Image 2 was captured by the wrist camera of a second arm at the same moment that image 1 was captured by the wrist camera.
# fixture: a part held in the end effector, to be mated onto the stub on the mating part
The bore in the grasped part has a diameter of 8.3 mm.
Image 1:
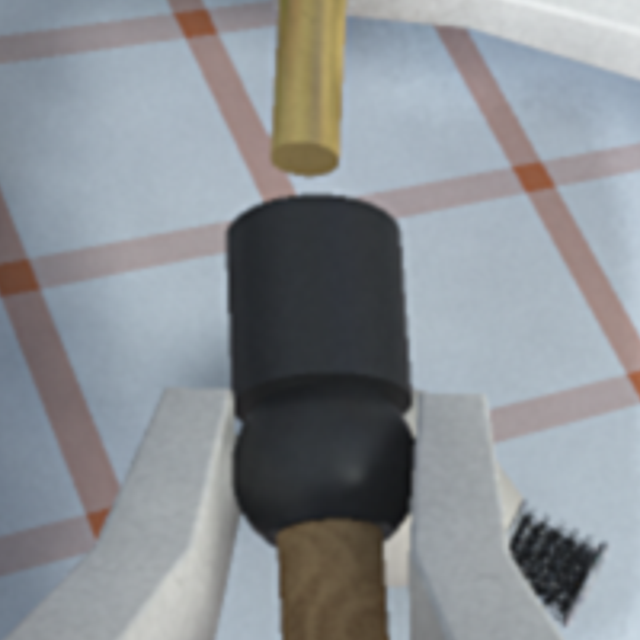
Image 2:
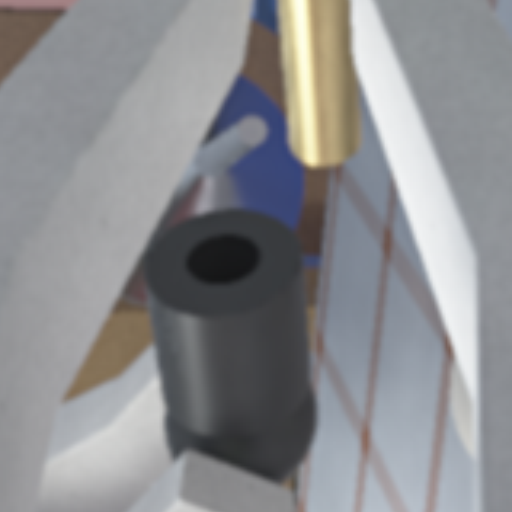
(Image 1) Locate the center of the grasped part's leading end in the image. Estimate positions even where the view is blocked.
(313, 234)

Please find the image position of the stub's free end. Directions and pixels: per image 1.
(305, 159)

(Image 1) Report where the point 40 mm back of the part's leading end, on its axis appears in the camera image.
(334, 618)

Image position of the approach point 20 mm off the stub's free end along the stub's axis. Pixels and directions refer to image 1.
(296, 325)

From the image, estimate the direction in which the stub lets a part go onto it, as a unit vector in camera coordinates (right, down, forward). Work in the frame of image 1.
[0.01, -0.96, 0.28]

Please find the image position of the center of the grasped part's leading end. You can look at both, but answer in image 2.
(223, 259)

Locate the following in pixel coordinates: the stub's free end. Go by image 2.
(326, 140)

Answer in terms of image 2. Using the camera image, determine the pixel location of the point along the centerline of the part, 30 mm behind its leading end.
(244, 445)

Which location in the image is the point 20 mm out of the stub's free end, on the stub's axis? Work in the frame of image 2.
(335, 267)

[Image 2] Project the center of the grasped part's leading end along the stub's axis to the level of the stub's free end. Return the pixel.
(210, 159)

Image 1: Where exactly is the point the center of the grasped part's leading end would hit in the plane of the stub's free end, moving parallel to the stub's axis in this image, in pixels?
(320, 100)

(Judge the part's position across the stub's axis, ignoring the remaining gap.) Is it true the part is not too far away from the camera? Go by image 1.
Yes

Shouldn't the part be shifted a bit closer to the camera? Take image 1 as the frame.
No

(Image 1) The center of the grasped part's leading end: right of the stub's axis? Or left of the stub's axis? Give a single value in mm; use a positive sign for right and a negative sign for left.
1.3

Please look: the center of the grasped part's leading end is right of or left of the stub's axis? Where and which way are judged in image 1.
right

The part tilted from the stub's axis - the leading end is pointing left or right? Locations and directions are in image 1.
left

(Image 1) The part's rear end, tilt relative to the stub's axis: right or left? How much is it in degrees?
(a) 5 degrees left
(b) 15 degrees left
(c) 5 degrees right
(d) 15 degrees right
c

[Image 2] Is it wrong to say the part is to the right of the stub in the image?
Yes

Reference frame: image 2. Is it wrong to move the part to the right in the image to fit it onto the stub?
No
